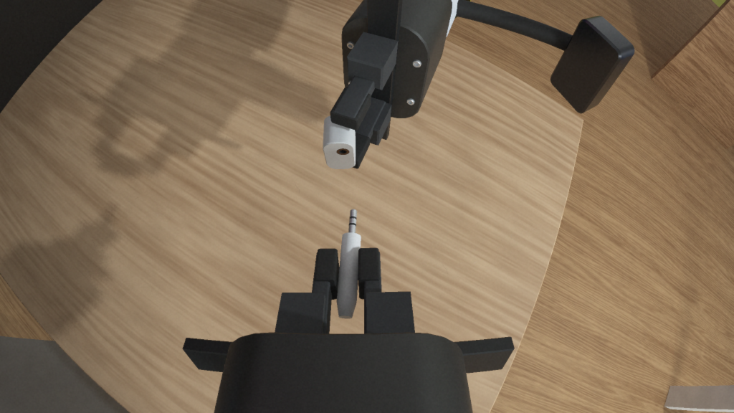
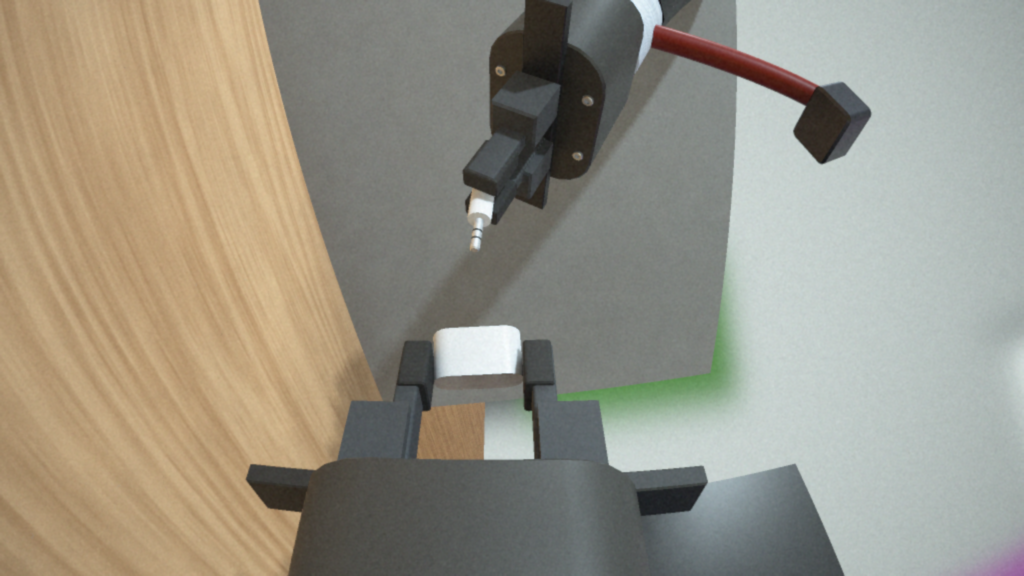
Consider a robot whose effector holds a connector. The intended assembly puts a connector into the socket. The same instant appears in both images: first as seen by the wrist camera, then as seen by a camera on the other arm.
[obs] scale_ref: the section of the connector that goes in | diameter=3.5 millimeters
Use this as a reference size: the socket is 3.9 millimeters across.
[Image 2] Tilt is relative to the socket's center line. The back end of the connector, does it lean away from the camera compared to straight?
Yes
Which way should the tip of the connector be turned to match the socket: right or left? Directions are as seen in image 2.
Right
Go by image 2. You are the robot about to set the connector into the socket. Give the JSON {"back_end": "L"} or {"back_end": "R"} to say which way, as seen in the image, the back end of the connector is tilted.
{"back_end": "R"}
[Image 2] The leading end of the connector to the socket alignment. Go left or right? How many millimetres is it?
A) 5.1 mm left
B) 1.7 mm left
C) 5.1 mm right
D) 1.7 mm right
C
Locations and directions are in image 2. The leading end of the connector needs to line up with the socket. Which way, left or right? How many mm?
Right, 5.1 mm
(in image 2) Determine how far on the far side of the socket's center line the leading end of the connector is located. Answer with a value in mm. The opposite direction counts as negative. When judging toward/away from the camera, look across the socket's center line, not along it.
-5.1
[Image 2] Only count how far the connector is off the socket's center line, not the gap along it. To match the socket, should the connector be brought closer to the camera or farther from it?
Farther
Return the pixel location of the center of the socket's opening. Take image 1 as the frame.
(342, 151)
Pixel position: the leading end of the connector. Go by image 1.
(353, 210)
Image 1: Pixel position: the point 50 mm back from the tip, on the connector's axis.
(345, 311)
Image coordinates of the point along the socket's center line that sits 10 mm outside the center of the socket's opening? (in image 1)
(342, 169)
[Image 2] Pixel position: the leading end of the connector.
(474, 250)
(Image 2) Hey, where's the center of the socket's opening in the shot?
(493, 332)
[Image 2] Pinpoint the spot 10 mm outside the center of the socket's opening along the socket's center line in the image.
(491, 305)
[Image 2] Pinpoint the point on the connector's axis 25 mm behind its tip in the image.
(482, 198)
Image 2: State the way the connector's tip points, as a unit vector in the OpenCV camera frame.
[-0.08, 0.84, -0.53]
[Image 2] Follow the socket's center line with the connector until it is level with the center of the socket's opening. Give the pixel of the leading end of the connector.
(477, 327)
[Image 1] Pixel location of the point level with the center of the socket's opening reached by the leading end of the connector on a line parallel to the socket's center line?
(353, 156)
